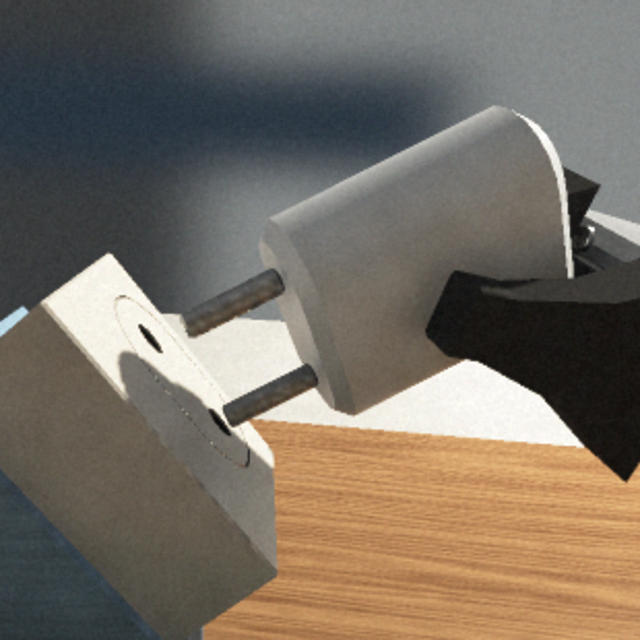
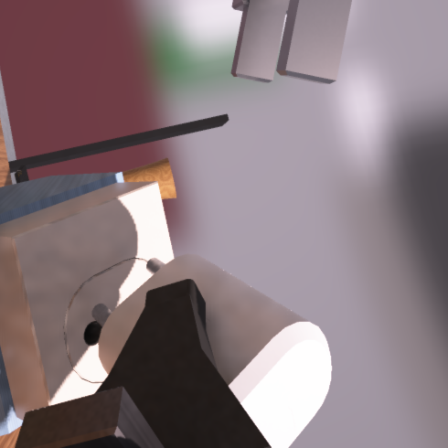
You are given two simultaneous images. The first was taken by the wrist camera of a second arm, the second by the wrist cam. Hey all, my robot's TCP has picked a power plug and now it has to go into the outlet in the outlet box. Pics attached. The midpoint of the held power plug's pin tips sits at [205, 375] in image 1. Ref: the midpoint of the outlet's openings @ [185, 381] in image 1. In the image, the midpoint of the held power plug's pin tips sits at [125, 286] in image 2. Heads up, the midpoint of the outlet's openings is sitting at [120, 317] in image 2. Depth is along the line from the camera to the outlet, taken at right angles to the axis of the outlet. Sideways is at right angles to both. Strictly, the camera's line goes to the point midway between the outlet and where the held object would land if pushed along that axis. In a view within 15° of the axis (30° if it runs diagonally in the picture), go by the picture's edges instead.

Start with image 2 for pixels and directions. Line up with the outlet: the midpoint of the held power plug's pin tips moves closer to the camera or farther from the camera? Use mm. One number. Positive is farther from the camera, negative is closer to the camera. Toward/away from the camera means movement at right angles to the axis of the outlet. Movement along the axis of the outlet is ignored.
5.0

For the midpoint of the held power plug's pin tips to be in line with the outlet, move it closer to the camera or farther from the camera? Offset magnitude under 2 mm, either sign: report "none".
Farther

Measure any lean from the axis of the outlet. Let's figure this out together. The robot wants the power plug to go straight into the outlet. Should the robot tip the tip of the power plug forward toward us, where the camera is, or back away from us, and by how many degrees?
Forward toward us, 5 degrees.

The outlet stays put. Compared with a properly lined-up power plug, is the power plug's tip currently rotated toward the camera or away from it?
The tip is rotated 5° away from the camera.

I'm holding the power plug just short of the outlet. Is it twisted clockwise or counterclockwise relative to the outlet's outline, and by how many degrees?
Counterclockwise, 22 degrees.

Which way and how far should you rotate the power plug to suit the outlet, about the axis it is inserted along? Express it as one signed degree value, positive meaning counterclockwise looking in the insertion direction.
-22°

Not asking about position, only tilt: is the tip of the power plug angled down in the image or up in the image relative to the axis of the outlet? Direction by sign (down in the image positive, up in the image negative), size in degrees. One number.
-17

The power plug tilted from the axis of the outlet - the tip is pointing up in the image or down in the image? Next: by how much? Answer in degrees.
Up, 17 deg

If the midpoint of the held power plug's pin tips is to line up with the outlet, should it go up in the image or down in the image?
Down

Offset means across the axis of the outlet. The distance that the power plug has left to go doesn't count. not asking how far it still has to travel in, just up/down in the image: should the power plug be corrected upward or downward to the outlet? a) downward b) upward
a
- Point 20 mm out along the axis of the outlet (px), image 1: [276, 310]
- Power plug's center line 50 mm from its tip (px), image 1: [479, 237]
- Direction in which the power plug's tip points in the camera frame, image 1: [-0.89, 0.45, 0.00]
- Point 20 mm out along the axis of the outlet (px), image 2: [168, 329]
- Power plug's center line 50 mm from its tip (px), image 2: [241, 384]
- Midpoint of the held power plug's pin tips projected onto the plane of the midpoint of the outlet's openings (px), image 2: [113, 284]
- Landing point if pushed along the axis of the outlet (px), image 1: [179, 395]

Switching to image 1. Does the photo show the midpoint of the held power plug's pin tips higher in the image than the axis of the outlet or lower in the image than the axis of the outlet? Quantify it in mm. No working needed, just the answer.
Lower, 1.3 mm

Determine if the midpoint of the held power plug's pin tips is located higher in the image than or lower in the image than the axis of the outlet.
Lower
